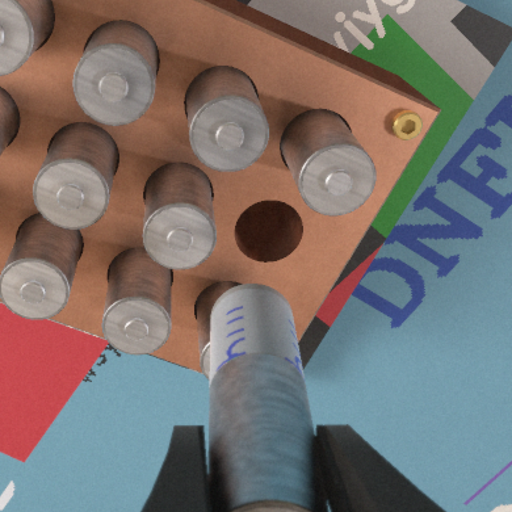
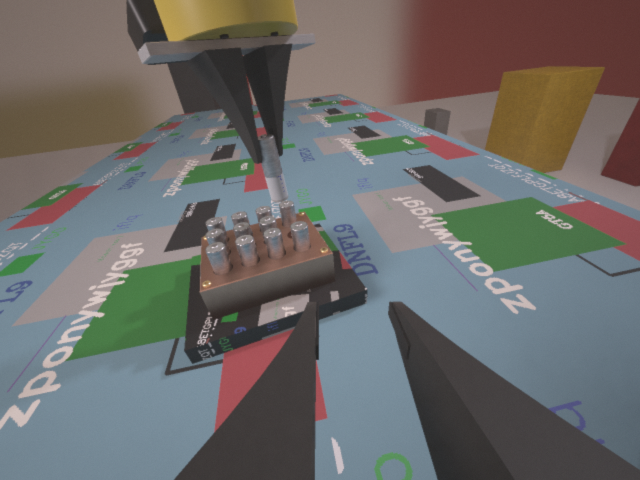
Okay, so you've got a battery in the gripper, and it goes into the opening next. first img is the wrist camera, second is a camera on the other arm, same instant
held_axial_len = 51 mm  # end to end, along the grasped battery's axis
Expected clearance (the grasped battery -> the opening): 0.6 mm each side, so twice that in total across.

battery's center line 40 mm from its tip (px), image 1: [265, 484]

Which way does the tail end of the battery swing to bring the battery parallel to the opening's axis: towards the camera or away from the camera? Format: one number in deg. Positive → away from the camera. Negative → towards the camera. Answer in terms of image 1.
+2

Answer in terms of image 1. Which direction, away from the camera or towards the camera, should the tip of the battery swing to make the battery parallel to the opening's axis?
towards
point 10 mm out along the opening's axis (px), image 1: [274, 251]
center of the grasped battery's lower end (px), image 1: [251, 318]

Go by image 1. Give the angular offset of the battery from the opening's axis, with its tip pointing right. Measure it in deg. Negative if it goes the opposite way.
+3
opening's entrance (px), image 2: [295, 234]

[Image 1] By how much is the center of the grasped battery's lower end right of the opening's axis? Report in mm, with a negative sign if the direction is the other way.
-7.3

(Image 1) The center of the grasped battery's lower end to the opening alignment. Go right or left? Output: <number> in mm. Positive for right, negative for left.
+7.3
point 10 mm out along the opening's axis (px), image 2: [293, 224]
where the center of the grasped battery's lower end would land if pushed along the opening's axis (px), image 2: [287, 237]

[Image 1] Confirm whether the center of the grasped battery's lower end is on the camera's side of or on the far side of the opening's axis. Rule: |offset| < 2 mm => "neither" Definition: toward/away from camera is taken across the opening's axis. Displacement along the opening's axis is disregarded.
camera's side

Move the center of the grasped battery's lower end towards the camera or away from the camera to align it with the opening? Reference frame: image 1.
away
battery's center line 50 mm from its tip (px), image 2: [264, 136]
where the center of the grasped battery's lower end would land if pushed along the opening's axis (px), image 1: [233, 225]
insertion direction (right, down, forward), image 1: [0.00, -0.46, 0.89]
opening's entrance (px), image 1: [268, 231]
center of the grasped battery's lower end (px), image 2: [280, 198]

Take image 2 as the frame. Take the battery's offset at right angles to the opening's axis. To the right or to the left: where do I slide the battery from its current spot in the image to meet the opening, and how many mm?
To the right, 7.6 mm
